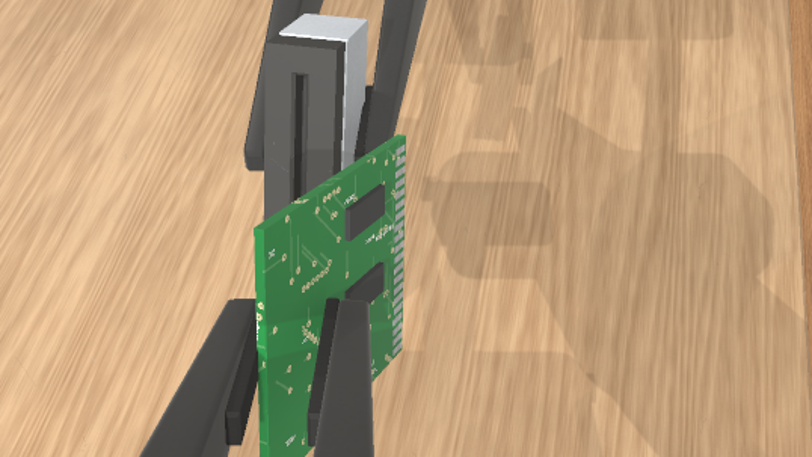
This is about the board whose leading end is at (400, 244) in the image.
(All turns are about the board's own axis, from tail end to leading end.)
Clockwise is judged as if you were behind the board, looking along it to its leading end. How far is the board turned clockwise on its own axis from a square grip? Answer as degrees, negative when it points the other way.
0
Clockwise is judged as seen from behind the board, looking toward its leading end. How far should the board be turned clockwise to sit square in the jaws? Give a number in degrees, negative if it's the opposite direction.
0
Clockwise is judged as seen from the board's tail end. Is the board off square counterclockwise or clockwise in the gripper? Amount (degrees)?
0°
